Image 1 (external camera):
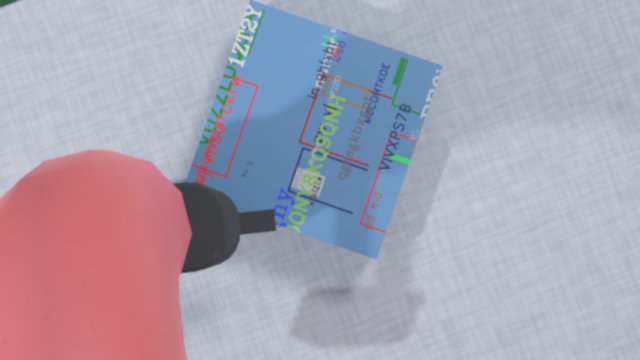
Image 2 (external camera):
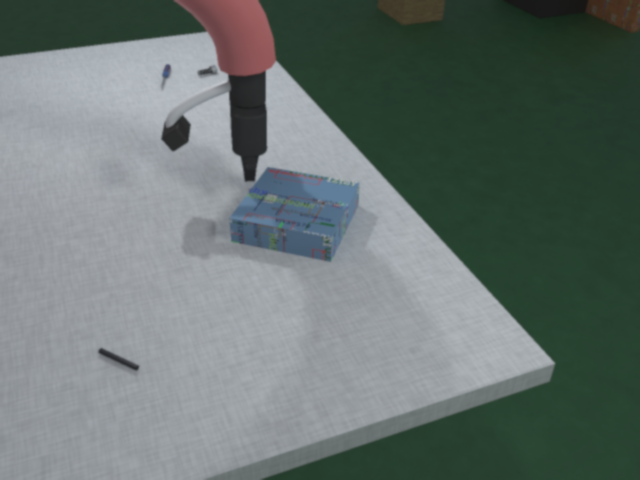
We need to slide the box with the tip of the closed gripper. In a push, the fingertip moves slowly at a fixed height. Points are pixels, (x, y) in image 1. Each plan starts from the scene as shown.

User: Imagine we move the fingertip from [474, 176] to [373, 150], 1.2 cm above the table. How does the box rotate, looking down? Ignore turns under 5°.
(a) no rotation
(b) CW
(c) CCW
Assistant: a

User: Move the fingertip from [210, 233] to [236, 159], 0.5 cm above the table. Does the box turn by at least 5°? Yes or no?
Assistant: Yes

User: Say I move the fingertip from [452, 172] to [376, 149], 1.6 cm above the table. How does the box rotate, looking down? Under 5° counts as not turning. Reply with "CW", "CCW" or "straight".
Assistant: straight

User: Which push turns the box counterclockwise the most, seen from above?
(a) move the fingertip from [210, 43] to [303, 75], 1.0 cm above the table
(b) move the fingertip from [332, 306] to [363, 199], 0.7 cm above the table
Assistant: (b)
